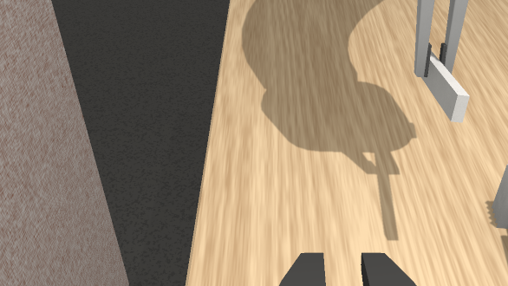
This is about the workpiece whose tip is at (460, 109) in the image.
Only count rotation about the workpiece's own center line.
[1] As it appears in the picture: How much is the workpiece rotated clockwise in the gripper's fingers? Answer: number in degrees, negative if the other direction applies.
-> 5
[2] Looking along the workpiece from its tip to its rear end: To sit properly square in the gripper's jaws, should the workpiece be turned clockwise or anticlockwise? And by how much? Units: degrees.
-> 5 degrees anticlockwise
